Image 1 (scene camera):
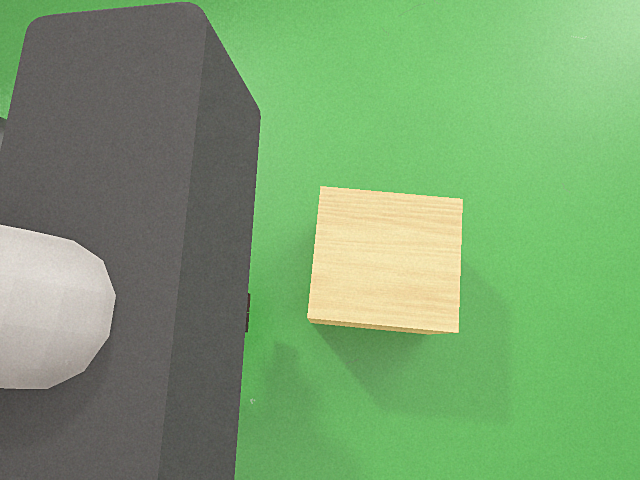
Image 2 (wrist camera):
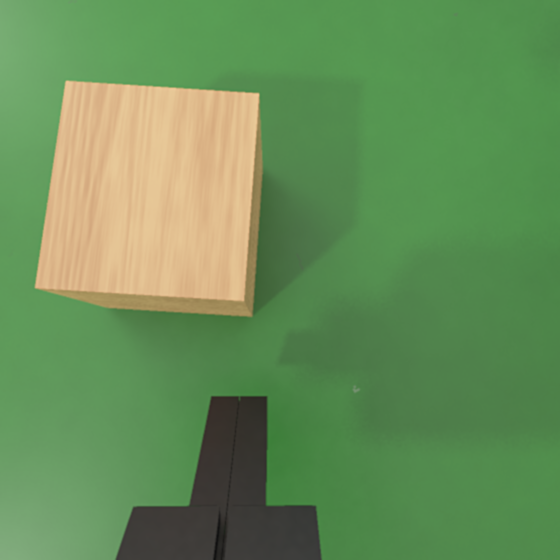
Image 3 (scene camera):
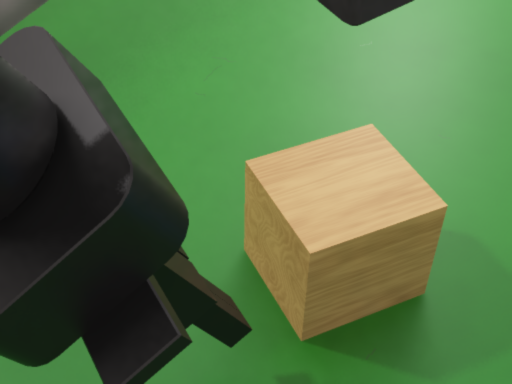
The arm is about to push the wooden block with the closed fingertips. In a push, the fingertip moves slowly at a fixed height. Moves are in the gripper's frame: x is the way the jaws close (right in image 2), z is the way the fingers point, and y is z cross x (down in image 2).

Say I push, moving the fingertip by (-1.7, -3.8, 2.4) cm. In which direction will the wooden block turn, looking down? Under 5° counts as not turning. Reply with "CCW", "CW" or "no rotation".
no rotation

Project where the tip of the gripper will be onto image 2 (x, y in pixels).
(189, 269)

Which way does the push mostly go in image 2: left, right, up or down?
up

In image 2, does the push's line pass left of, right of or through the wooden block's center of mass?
Through it

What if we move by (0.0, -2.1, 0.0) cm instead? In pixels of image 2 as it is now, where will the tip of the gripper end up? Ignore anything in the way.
(238, 350)
